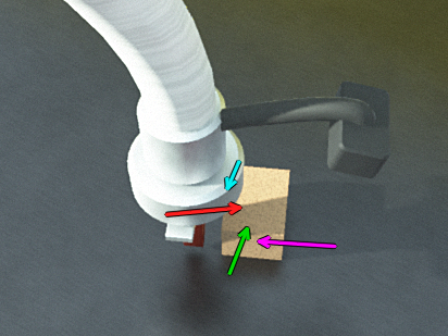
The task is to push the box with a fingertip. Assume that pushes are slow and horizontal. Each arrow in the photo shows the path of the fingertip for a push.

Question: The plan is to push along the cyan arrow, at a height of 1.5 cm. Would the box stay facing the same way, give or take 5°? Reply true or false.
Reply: false
